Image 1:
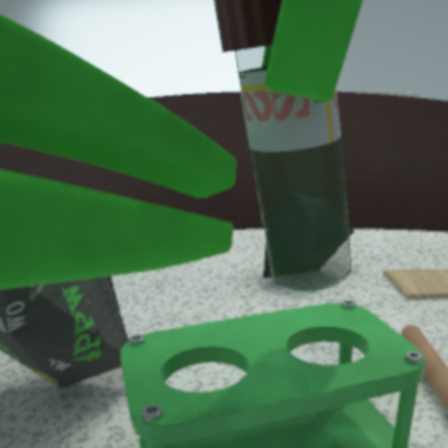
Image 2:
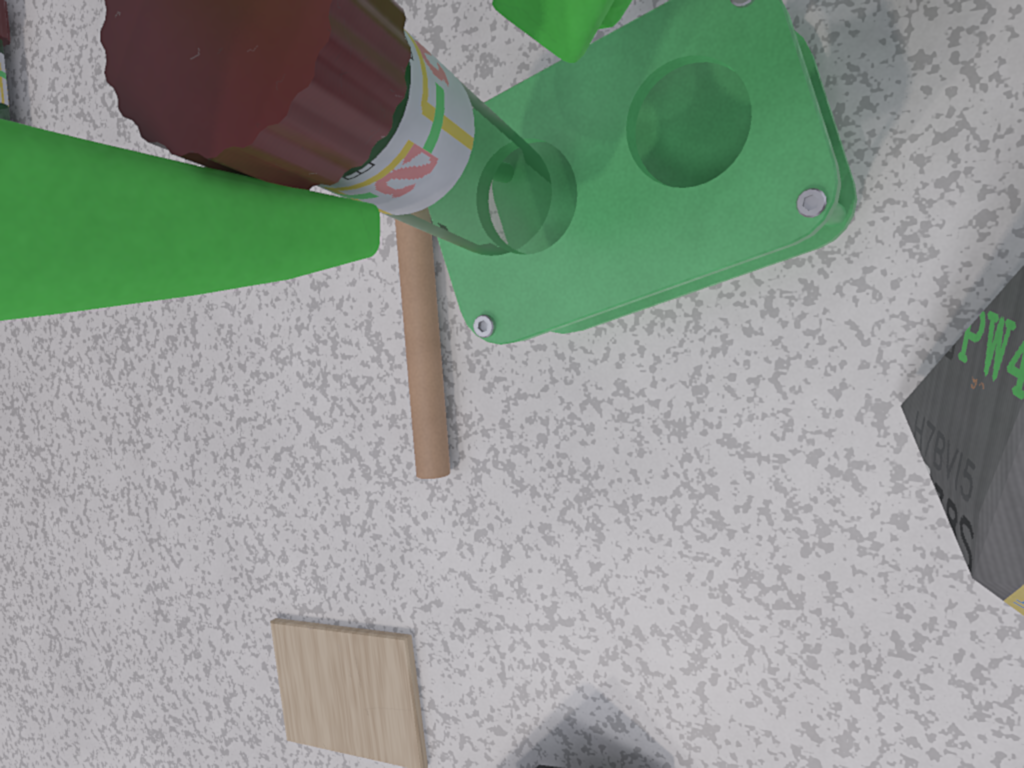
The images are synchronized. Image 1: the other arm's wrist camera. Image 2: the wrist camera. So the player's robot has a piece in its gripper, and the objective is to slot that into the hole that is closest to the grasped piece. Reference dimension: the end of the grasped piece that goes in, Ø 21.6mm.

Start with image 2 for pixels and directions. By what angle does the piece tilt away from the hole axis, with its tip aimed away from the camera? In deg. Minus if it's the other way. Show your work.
Tip at (496, 197)
50 mm back along its center line: (351, 103)
If it were straight, that would be at (304, 166)
The difference has a component of 34.5 px toward the camera
At about 6.19 px/mm, that's 34.5 / 6.19 = 5.6 mm
Its rear end leans asin(5.6 / 50) = 6° that way, so its tip points away from the camera
Final answer: 6

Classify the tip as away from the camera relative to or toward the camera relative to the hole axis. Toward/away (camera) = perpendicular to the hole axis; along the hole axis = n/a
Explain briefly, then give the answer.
Image 2: tip at (496, 197), hole at (525, 197)
Image 1: tip at (312, 273), hole at (328, 344)
Let g be the gap along the axis, d the offset away from image 2's camera, and s the offset downward in image 2
s ≈ 1.0 mm
In image 2 it looks 5.1 mm out along the axis: 0.46 g + 0.89 d - 0.01 s = 5.1
In image 1 it looks 19.0 mm out along the axis: 0.89 g - 0.03 d + 0.46 s = 19.0
Solving: g = 20.7 mm, d = -4.9 mm
Final answer: toward

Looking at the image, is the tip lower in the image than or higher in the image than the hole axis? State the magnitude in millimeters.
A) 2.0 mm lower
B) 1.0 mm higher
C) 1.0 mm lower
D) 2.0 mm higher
C

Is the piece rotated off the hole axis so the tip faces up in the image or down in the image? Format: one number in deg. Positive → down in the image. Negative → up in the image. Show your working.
Tip at (496, 197)
50 mm back along its center line: (351, 103)
If it were straight, that would be at (304, 166)
The difference has a component of 69.0 px up in the image
At about 8.32 px/mm, that's 69.0 / 8.32 = 8.3 mm
Its rear end leans asin(8.3 / 50) = 10° that way, so its tip points down in the image
Final answer: 10
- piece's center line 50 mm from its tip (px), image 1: (287, 86)
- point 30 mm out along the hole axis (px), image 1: (332, 242)
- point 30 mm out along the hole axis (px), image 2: (446, 183)
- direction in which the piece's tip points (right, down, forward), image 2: [0.34, 0.01, 0.94]
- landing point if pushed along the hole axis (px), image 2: (546, 205)
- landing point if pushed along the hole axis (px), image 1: (310, 341)

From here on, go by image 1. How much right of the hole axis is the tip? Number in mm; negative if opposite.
-5.0

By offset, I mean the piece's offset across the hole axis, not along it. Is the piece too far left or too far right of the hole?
left

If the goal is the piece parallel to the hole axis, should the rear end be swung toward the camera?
no

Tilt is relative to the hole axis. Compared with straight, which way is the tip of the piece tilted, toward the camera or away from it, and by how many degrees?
Away from the camera, 9°
